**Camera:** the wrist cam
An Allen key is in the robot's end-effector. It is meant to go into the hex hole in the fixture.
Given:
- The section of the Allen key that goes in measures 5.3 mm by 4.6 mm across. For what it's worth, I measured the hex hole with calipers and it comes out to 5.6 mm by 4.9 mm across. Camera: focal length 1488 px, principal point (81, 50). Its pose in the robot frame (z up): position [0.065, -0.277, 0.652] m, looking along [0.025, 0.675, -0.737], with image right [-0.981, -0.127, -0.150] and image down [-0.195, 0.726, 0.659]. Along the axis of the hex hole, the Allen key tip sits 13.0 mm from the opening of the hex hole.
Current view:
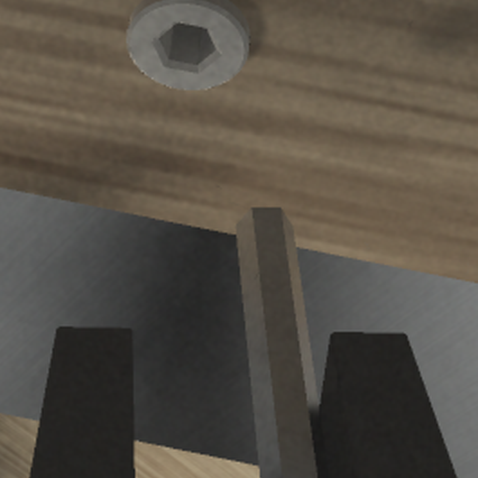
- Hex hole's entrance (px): (186, 47)
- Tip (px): (264, 223)
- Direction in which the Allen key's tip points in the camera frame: [0.02, -0.58, 0.81]
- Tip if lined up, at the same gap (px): (172, 143)
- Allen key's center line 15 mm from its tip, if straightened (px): (253, 354)
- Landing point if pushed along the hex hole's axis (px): (271, 126)

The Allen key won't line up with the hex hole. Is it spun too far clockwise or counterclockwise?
It's spun 7° too far counterclockwise.

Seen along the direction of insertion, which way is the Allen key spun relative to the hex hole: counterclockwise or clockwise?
It's spun counterclockwise.

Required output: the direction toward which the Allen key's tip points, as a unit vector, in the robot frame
[0.12, 0.12, -0.99]

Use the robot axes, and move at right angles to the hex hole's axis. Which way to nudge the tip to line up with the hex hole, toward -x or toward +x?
+x

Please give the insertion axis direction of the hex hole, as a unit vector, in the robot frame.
[0.00, 0.00, -1.00]

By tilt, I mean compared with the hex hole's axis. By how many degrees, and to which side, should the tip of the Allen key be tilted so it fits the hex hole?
7° to the right

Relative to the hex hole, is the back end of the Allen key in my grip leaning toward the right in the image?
Yes

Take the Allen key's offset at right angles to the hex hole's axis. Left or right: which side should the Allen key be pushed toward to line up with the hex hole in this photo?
left

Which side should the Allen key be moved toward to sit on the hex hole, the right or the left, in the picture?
left

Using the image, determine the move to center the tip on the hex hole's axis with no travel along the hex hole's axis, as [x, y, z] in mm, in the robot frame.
[10.0, -8.0, 0.0]

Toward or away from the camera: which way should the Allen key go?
Toward the camera

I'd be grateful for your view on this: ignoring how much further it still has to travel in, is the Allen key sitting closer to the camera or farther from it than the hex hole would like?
farther

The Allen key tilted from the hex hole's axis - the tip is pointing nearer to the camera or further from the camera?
Further

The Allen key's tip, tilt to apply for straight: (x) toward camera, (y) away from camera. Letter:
x
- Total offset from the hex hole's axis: 12.8 mm
